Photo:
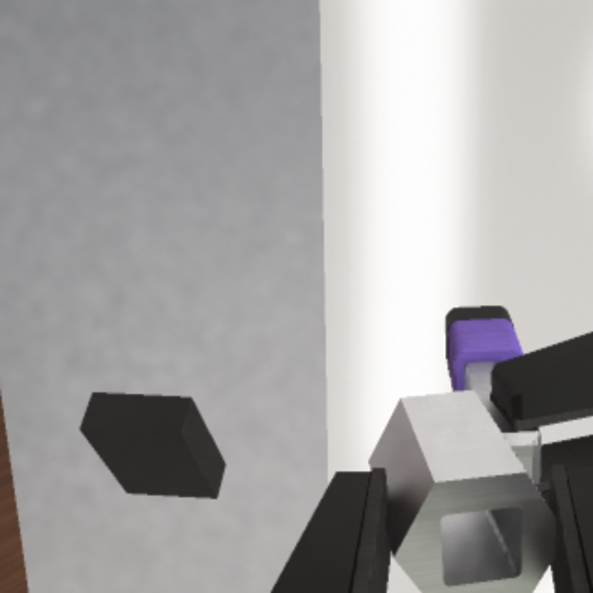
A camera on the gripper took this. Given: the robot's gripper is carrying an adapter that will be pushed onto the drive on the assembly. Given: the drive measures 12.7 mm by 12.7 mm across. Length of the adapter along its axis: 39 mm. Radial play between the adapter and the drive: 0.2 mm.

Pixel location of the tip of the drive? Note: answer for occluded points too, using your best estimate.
[511, 465]

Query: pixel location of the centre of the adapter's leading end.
[439, 452]

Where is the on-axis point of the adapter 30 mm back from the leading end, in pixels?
[471, 522]

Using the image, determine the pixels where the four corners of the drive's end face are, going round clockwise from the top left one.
[485, 443], [537, 440], [536, 485], [486, 488]

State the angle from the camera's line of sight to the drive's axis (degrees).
29°

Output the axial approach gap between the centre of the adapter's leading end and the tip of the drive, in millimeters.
3 mm

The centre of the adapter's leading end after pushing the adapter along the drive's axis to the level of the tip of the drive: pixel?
[438, 444]

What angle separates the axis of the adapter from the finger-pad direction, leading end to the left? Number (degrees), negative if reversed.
11

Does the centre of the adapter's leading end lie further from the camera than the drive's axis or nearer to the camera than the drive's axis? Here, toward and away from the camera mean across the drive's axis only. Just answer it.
nearer

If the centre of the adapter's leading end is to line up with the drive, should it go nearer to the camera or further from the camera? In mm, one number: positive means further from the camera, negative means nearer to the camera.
8

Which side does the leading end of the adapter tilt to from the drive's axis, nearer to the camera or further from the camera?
further

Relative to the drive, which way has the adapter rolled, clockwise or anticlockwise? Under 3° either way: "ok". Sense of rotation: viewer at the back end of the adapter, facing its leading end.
ok
